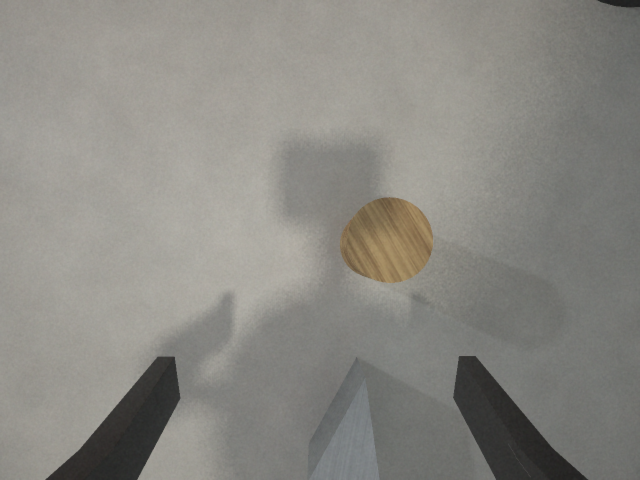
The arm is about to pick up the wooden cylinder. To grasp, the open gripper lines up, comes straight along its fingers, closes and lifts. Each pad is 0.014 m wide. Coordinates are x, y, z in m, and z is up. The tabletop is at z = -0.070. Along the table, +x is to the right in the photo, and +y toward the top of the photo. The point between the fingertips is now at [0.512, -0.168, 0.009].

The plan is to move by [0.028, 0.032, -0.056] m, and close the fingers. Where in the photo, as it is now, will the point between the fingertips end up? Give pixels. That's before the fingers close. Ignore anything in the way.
[378, 262]

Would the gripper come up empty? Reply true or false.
false

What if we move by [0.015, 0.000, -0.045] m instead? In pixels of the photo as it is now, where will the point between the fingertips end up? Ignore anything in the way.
[353, 340]

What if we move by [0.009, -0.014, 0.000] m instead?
[348, 429]

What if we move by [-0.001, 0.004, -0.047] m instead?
[314, 328]

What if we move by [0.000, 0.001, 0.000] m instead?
[315, 375]
